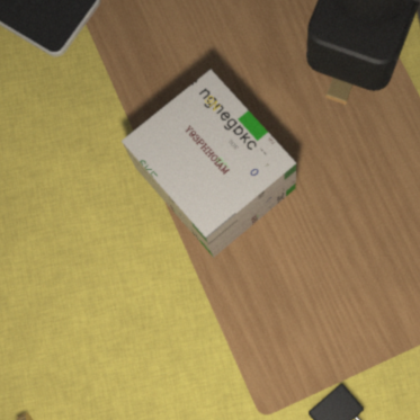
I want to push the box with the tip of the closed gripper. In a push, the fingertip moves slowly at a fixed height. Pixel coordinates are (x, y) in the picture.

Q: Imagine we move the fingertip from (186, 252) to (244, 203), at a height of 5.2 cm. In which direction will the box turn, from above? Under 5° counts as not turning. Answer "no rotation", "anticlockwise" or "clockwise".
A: anticlockwise
